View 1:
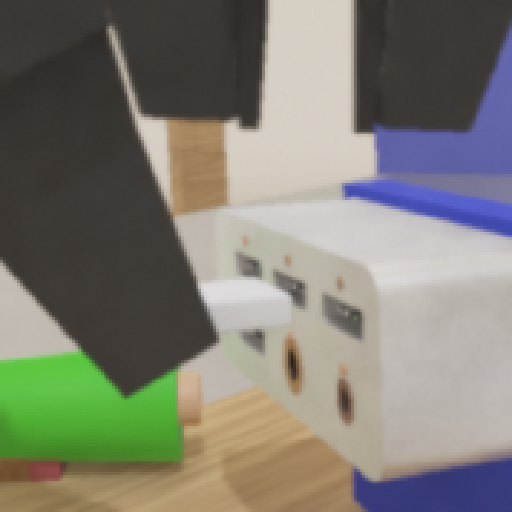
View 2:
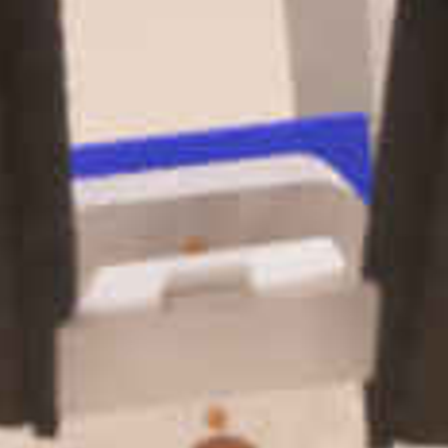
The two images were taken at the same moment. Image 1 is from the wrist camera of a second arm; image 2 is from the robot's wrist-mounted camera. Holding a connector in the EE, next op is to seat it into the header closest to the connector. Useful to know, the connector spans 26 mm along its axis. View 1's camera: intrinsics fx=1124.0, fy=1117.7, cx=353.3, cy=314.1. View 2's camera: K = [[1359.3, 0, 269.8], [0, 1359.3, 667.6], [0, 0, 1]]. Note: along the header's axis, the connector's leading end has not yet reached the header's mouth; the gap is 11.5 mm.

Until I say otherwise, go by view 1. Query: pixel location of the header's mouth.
(342, 316)

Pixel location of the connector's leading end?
(273, 300)

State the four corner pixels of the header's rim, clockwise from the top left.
(321, 291), (363, 311), (364, 344), (323, 321)

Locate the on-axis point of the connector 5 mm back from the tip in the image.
(241, 304)

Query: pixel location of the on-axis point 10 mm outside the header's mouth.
(280, 323)

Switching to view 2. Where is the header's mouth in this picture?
(204, 316)

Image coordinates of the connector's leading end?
(218, 284)

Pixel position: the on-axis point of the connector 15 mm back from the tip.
(217, 320)

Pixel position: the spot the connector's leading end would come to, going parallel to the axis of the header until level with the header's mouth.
(219, 262)

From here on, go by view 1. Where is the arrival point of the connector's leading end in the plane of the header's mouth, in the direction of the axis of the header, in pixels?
(345, 292)

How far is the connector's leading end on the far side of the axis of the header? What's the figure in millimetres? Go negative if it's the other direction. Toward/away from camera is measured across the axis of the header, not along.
-2.6

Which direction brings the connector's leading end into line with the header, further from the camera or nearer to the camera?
Further

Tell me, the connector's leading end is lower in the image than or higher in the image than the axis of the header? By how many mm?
3.6 mm higher

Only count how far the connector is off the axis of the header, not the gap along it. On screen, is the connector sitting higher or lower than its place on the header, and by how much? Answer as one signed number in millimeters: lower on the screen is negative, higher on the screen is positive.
+3.6 mm

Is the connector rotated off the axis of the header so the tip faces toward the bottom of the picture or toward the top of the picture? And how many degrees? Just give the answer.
0.0°

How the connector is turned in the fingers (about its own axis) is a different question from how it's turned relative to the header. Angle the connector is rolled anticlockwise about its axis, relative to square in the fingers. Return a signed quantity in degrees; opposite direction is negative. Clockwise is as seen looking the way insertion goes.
10.1
